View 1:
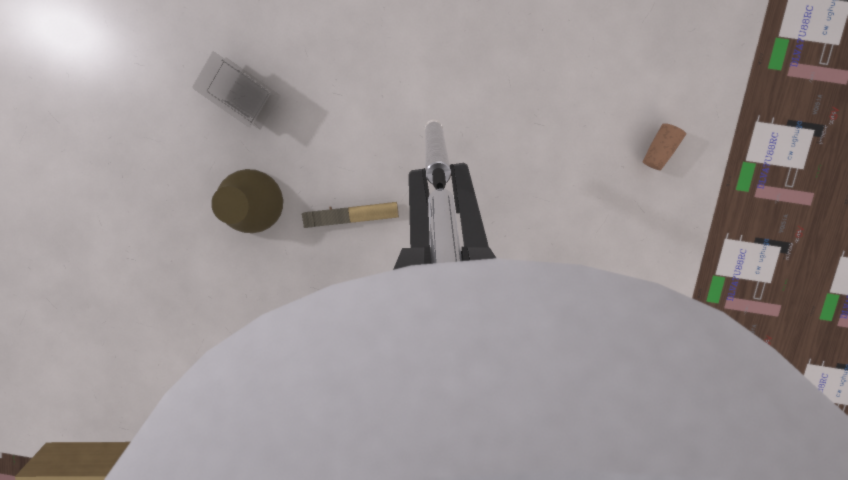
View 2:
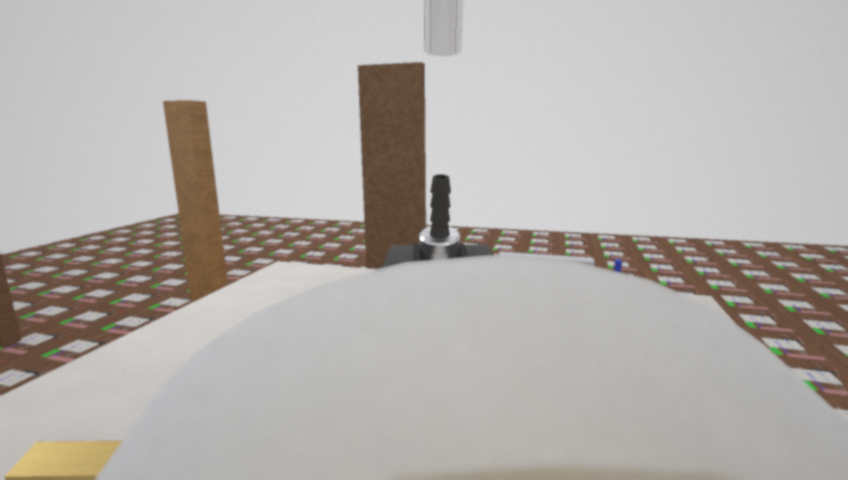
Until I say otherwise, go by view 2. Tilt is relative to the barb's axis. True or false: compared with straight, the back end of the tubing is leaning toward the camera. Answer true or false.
true

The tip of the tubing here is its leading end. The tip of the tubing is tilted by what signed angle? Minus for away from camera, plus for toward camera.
-8°

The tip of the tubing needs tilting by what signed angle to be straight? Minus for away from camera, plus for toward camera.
+8°

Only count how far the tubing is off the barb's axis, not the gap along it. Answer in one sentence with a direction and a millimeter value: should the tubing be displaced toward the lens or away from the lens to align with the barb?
It should be displaced 4.9 mm toward the lens.
